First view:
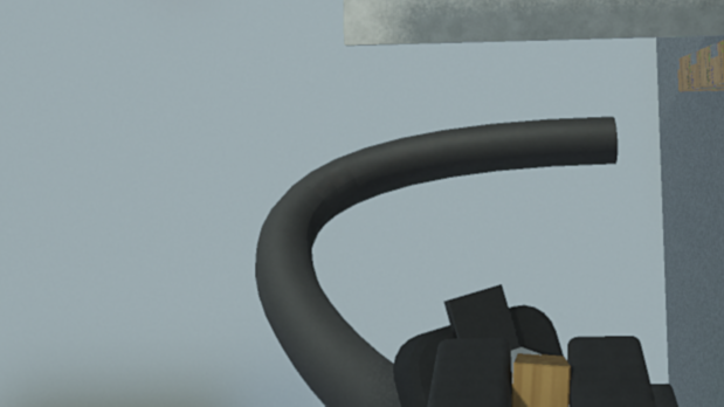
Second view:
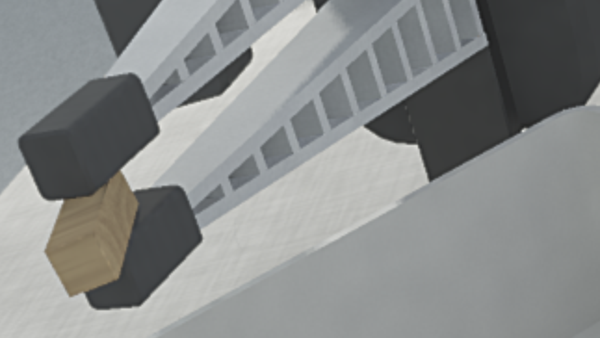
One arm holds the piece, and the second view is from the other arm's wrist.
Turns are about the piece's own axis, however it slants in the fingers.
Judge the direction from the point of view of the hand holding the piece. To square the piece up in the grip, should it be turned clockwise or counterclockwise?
Counterclockwise
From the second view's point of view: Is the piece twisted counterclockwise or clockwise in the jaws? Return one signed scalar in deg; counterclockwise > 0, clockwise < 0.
5
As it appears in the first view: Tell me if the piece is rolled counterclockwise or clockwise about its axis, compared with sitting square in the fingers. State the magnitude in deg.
Clockwise, 5°
